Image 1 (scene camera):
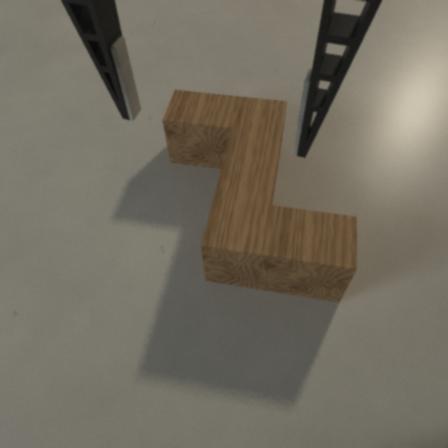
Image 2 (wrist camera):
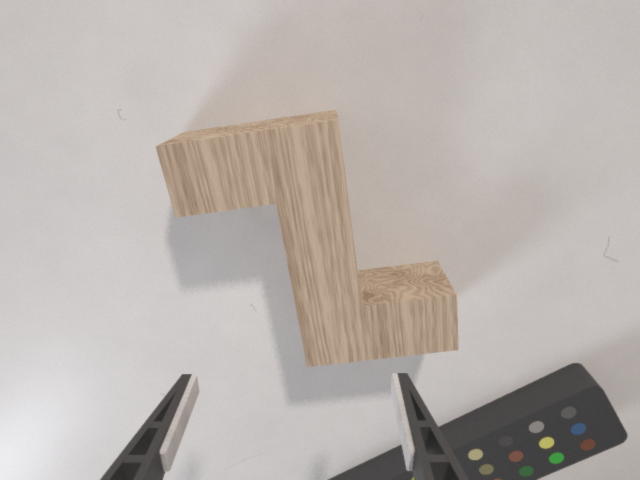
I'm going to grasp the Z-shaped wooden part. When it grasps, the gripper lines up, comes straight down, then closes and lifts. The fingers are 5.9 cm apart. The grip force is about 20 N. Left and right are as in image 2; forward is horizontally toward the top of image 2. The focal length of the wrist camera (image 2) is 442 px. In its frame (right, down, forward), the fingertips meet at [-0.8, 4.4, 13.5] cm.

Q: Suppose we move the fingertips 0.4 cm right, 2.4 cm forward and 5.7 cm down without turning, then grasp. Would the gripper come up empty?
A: No

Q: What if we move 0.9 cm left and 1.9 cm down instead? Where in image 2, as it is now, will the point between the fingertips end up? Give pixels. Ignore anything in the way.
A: [271, 344]

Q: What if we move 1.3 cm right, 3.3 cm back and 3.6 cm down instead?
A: [332, 388]
